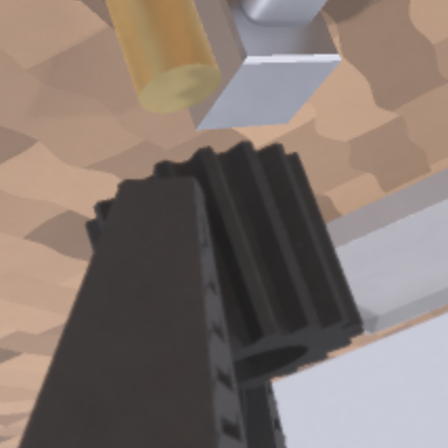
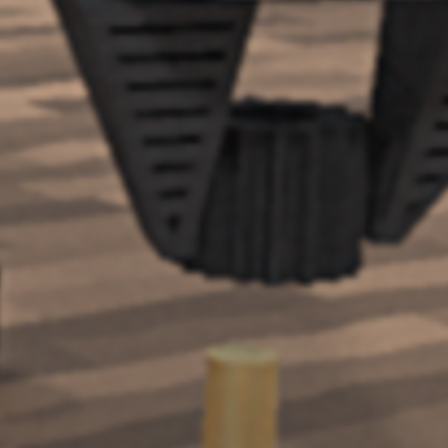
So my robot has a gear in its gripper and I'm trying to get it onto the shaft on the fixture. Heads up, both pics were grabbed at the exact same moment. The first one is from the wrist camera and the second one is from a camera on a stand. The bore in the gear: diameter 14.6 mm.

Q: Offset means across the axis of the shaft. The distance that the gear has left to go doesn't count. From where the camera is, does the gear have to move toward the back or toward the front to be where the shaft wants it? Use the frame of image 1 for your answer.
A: front

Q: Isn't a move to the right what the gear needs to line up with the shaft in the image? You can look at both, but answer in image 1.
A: Yes

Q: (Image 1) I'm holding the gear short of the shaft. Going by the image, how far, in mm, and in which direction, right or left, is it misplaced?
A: 3 mm, left

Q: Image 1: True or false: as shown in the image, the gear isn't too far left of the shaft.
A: False
